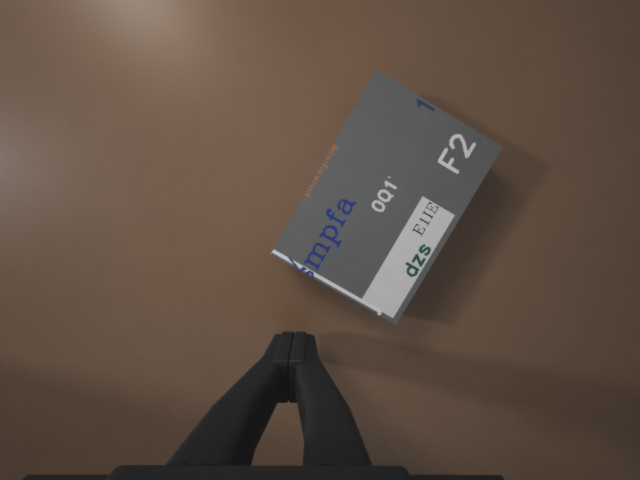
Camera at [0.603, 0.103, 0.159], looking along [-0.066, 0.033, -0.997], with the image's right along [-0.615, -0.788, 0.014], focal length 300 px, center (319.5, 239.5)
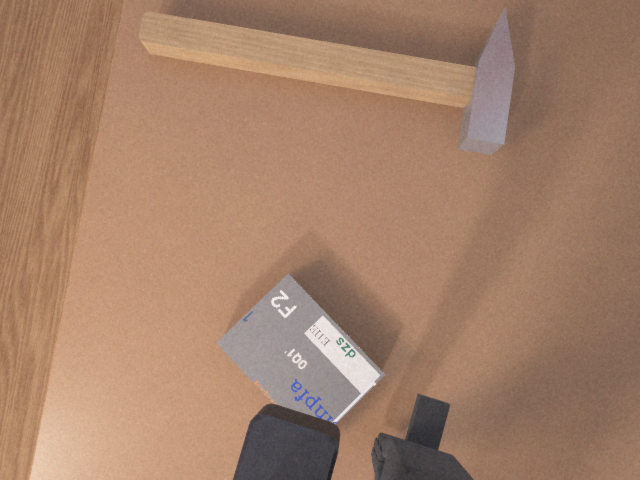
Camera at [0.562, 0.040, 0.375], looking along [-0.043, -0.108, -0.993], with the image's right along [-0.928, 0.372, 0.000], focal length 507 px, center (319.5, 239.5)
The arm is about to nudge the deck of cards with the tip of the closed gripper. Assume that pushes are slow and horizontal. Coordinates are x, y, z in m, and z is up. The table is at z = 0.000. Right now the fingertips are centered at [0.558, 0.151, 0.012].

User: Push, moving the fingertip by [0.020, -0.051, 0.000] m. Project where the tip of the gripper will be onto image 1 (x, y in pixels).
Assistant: [350, 254]

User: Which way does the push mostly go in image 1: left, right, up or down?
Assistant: up

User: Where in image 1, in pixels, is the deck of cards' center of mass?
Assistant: [381, 202]

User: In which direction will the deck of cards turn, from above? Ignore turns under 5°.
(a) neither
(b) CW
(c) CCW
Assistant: a
